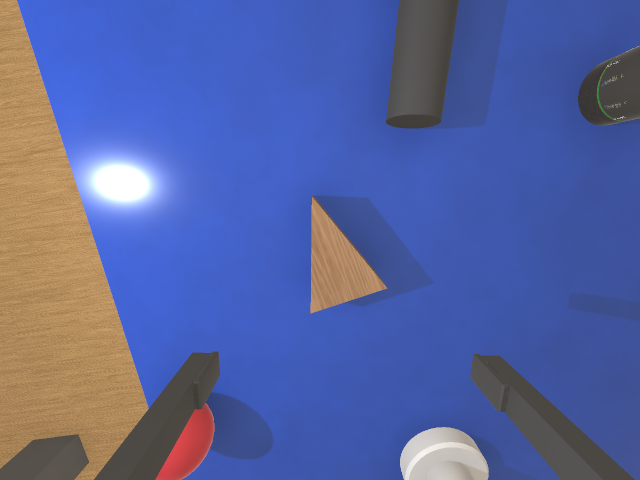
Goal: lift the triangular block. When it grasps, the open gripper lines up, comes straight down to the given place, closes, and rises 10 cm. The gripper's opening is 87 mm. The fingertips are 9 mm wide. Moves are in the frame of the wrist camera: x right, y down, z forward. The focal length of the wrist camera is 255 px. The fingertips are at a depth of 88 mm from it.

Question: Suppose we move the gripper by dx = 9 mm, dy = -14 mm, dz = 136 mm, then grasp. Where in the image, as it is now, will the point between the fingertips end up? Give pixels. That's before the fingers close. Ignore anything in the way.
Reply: (340, 272)

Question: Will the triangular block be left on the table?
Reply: No.
